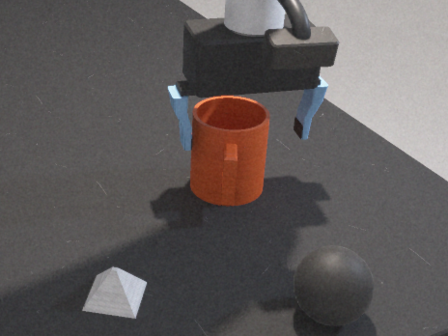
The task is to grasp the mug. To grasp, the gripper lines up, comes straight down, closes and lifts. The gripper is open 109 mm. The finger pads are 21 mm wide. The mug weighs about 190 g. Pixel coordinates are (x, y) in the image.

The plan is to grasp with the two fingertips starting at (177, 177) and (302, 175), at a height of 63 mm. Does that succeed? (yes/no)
no
